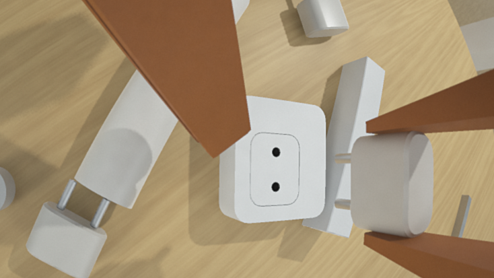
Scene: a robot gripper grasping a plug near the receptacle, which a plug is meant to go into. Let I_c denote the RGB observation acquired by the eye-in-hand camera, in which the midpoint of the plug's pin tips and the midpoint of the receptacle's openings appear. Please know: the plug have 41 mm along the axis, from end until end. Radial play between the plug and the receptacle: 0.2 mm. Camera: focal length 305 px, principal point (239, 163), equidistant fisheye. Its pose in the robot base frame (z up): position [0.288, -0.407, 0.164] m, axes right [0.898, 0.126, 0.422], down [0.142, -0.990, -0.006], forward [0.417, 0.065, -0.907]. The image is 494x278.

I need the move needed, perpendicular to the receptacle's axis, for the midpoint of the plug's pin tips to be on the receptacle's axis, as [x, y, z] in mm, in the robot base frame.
[-3.2, 4.0, 0.0]

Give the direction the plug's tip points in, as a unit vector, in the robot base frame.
[-0.04, -0.01, -1.00]

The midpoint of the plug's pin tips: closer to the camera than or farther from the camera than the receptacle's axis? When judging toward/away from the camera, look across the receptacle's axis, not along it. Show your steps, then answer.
Tip at (337, 181), receptacle at (276, 169)
Gap along the axis ≈ 45.9 mm
Pushed straight in, it lands at (279, 177)
Its miss has a component of 4.3 px farther from the camera
Scale that way ≈ 1.54 px/mm
Offset = 4.3 / 1.54 = 2.8 mm
Answer: farther

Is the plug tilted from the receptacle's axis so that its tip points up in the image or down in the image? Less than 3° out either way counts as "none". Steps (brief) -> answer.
Tip at (337, 181)
30 mm back along its center line: (395, 183)
If it were straight, that would be at (393, 184)
The difference has a component of 0.9 px up in the image
At about 2.83 px/mm, that's 0.9 / 2.83 = 0.3 mm
Its back end leans asin(0.3 / 30) = 1° that way, so its tip points down in the image
Answer: none

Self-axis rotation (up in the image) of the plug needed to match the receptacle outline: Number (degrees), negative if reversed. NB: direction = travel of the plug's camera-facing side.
1

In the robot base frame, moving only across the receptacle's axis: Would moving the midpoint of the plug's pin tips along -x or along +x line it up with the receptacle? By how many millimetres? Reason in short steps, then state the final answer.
Move down in the image ≈ -4.3 mm, along [0.09, -1.00, 0.00]
Move farther from the camera ≈ -2.8 mm, along [1.00, 0.09, 0.00]
x: -4.3 × 0.09 + -2.8 × 1.0 = -3.2 mm
Answer: -x, 3.2 mm

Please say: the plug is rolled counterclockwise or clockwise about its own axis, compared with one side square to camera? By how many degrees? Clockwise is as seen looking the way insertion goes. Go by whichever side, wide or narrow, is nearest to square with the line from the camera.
counterclockwise, 4°
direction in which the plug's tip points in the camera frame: [-0.46, 0.01, 0.89]
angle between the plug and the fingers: 5°
